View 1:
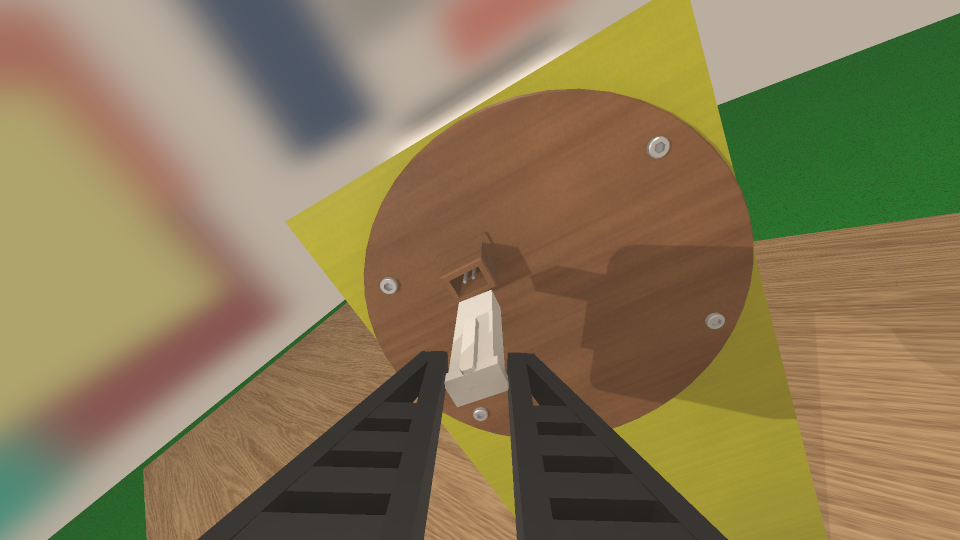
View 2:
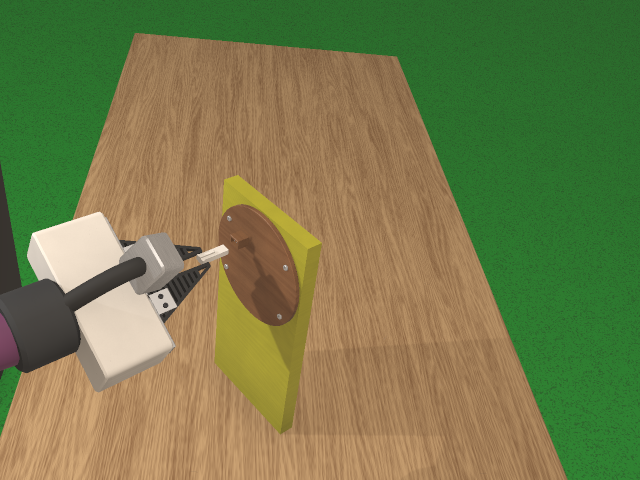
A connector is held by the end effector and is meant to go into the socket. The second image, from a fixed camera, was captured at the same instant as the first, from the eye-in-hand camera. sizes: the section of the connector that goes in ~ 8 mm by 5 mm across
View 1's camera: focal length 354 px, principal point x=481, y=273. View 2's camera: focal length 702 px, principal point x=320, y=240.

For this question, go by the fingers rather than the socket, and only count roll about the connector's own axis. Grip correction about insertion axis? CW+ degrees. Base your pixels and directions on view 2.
+25°

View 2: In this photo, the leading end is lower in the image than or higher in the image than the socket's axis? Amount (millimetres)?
lower, 3.1 mm

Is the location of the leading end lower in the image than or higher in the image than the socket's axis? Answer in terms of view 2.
lower

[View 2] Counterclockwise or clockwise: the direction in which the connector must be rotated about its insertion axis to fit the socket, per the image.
counterclockwise

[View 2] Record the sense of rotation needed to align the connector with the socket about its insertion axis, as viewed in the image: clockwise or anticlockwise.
anticlockwise
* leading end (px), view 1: x=479, y=304
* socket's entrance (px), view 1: x=468, y=282
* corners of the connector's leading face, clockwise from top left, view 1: x=459, y=301, x=491, y=289, x=500, y=307, x=468, y=319
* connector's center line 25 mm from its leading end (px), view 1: x=476, y=380
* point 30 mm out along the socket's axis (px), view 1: x=459, y=357
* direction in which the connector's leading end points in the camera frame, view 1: [0.02, -0.41, 0.91]
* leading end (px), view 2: x=225, y=249
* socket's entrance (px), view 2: x=233, y=242
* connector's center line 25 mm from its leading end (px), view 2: x=200, y=259
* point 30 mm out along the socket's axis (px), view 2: x=204, y=253
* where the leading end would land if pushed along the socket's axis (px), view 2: x=235, y=245
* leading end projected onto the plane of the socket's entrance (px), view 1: x=480, y=286
